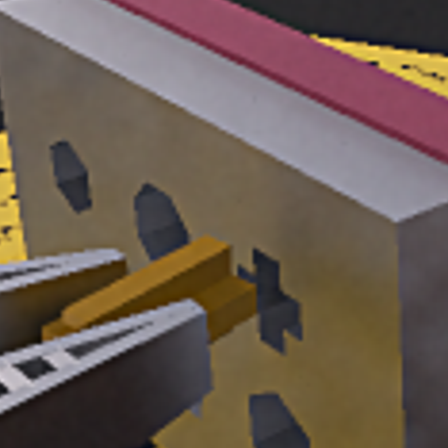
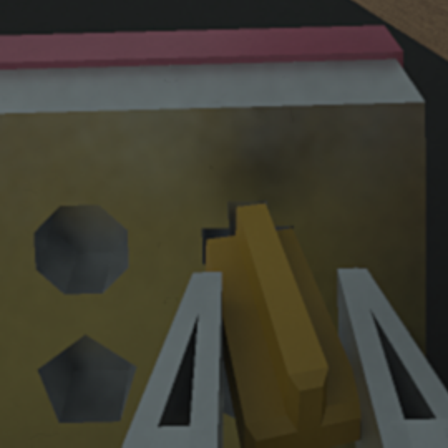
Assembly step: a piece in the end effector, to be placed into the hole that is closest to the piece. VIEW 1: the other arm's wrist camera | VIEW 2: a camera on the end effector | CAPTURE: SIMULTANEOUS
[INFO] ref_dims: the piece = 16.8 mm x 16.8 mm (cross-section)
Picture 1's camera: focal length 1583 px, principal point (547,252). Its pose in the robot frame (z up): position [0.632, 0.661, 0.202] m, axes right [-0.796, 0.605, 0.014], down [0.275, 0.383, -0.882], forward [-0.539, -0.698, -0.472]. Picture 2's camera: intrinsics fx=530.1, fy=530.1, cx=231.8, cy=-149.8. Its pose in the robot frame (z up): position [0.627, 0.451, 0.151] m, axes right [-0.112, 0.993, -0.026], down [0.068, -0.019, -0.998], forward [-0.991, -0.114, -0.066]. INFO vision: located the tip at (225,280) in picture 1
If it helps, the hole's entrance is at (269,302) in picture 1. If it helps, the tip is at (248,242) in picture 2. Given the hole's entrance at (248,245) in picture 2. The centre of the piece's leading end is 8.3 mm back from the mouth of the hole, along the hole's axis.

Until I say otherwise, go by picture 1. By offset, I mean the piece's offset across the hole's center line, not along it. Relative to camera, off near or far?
Near
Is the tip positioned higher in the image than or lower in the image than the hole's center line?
Higher
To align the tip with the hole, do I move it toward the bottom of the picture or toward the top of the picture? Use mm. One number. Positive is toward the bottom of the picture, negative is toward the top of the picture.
6
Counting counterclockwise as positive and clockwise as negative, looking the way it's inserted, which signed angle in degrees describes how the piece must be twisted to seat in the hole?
3.6°
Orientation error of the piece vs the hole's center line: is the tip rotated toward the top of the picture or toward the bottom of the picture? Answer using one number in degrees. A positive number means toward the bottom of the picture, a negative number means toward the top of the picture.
-6.6
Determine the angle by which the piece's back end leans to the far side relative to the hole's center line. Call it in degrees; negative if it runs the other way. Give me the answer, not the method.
-10.0
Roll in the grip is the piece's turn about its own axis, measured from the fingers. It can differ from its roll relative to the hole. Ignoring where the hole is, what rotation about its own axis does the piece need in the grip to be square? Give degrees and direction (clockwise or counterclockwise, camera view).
3.6° counterclockwise
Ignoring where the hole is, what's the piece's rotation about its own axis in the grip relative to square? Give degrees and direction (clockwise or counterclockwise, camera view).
3.6° clockwise
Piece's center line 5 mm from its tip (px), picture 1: (204,291)
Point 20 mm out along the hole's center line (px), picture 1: (170,342)
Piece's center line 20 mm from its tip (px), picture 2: (279,343)
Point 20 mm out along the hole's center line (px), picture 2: (252,339)
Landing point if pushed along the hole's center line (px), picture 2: (246,210)
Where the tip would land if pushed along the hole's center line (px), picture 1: (265,264)
